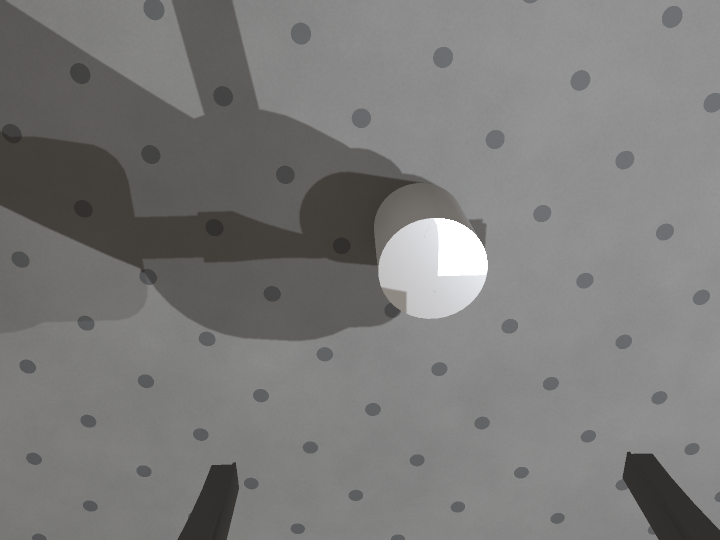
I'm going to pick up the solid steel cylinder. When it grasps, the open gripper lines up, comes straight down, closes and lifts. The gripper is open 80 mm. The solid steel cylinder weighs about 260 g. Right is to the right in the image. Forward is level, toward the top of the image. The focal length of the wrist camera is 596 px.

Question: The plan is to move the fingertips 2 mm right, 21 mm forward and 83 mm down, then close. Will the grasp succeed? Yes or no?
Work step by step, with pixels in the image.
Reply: Open fingertips: (285, 240) and (534, 234)
Their height above the table: 23 mm
Way in: clear.
The fingers overlap it by 16 mm from their tips.
Width at the pads: 32 mm
Once gripped, the pads press on it about 5° from head-on.
Weight: about 260 g
Center of mass: (425, 246), 5 mm horizontally from the middle of where it's gripped
The pads can hold that.
Answer: Yes

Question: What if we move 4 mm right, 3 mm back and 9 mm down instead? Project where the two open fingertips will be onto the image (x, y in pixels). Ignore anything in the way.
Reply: (263, 457) and (621, 448)

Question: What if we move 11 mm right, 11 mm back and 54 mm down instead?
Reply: (310, 374) and (579, 367)

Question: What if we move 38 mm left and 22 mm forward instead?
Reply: (31, 384) and (448, 373)
